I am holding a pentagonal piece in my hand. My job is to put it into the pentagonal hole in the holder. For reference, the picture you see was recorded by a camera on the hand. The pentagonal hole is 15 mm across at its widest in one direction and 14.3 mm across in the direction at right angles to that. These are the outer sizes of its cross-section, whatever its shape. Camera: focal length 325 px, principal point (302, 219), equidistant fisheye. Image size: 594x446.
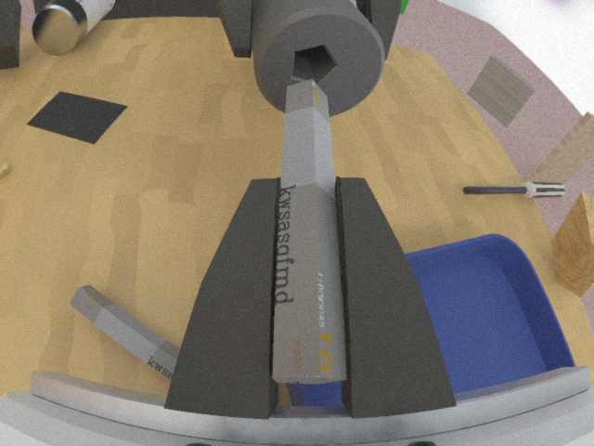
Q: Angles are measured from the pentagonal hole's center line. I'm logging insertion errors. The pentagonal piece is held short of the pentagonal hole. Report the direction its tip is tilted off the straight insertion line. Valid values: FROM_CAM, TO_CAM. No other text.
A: FROM_CAM
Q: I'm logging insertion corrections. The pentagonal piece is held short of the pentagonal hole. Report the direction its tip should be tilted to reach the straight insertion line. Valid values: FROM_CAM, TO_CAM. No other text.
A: TO_CAM
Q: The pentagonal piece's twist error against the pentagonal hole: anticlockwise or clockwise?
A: The twist error is anticlockwise.
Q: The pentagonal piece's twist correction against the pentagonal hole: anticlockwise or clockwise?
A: The twist correction is clockwise.
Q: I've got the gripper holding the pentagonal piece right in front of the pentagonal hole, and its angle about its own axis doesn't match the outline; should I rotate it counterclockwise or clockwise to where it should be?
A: Rotate it 8° clockwise.
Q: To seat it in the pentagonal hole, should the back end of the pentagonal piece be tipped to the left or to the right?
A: right
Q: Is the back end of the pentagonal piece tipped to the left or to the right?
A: left
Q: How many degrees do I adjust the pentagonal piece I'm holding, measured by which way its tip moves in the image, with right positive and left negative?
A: -9°
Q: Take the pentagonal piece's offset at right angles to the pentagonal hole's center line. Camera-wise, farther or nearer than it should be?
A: Farther
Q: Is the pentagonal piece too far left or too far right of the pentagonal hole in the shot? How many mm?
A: Left, 5.7 mm
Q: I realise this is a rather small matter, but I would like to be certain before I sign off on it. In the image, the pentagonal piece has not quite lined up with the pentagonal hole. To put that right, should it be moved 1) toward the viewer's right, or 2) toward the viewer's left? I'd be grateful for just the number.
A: 1
